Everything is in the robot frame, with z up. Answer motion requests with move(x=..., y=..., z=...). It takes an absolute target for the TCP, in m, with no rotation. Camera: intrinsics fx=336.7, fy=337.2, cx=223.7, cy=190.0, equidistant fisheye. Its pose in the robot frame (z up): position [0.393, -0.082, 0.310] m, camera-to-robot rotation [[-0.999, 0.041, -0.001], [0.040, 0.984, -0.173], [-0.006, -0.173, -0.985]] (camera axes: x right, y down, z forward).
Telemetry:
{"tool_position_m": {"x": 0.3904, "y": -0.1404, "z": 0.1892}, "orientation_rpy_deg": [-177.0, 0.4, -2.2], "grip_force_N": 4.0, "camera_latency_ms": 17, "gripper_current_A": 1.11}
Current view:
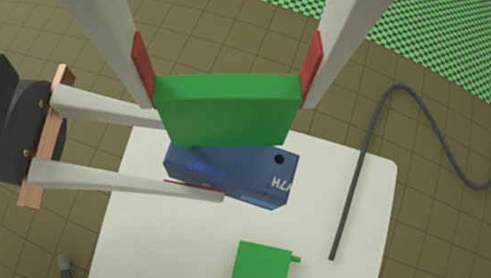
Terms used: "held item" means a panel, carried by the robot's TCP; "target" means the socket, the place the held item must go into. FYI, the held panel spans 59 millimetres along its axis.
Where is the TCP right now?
{"x": 0.3904, "y": -0.1404, "z": 0.1892}
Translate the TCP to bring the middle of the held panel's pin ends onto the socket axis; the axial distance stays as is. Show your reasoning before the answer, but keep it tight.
Now at {"x": 0.3904, "y": -0.1404, "z": 0.1892}
Move by {"x": -0.0082, "y": 0.0017, "z": -0.0006}
x: 0.3904 - 0.0082 = 0.3822
y: -0.1404 + 0.0017 = -0.1387
z: 0.1892 - 0.0006 = 0.1886
Answer: move(x=0.3822, y=-0.1387, z=0.1886)
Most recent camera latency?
17 ms
